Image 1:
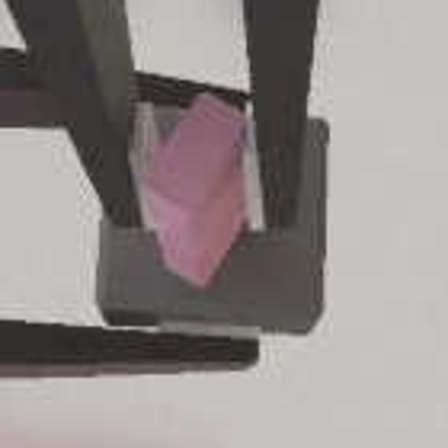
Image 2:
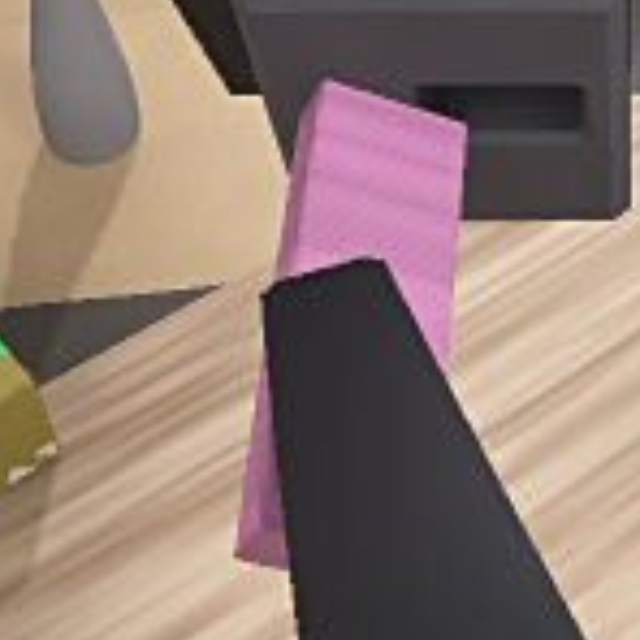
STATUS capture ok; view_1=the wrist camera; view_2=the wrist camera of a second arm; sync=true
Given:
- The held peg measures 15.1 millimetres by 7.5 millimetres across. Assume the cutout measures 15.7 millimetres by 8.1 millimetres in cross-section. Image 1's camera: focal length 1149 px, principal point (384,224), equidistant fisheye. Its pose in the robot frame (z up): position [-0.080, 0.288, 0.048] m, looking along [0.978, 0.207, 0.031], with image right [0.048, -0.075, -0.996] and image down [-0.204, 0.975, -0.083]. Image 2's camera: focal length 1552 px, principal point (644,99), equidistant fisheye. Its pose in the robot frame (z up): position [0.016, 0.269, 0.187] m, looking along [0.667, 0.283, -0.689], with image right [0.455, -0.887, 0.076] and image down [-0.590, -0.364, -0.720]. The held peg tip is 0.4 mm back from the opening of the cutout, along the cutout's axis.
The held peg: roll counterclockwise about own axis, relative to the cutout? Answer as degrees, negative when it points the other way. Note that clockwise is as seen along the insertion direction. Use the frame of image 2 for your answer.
-28
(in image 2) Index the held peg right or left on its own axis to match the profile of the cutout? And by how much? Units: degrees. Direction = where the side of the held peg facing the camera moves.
Left, 28°
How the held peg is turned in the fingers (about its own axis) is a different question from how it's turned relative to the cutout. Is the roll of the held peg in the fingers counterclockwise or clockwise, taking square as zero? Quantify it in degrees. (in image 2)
Clockwise, 29°
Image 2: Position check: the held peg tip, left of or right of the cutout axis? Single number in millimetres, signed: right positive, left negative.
-11.0
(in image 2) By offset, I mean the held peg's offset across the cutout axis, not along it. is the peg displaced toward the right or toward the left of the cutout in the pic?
toward the left
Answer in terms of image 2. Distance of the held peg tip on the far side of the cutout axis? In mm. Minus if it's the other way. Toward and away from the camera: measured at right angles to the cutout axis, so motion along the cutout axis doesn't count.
2.8
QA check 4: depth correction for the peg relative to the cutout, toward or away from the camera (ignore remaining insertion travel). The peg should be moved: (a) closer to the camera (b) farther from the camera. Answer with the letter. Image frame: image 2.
a
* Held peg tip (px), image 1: (207,239)
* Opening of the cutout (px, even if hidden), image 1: (205,174)
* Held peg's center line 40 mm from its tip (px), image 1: (197,163)
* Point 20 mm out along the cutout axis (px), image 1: (207,134)
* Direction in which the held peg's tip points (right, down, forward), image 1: [-0.11, 0.26, 0.96]
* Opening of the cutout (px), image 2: (500,114)
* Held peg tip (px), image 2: (383,124)
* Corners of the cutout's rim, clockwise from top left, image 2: (413,88), (581,88), (583,139), (423,138)
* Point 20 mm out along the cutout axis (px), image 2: (488,298)
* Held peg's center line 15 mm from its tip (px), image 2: (366,254)
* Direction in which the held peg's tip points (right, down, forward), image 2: [0.00, -0.77, 0.63]
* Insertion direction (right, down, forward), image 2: [0.00, -0.80, 0.60]
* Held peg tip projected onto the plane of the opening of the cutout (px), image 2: (383,120)
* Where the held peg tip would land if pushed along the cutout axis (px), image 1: (207,240)
